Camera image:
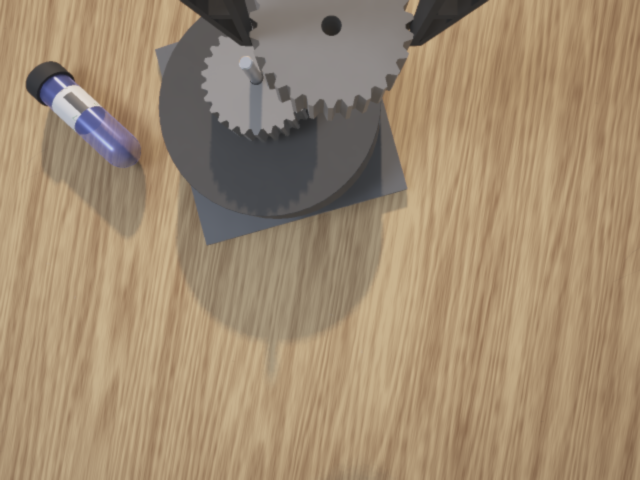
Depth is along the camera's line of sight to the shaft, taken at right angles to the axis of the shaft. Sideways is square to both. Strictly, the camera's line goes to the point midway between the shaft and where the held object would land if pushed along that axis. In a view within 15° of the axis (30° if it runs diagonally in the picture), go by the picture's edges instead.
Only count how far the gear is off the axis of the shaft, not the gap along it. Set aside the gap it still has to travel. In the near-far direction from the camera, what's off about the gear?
It's too near the camera.
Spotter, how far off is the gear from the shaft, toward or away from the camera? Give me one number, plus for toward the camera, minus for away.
+19.8 mm
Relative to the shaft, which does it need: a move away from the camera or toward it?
away
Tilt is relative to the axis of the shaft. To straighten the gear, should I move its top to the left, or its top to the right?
Top to the left
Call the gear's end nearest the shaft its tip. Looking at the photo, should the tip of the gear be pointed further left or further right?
It should be pointed further right.
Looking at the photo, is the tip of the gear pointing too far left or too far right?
It's pointing too far left.
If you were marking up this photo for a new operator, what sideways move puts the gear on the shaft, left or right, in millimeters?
Left, 29.2 mm
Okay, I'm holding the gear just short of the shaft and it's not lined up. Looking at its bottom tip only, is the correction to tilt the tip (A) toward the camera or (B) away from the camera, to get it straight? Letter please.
A
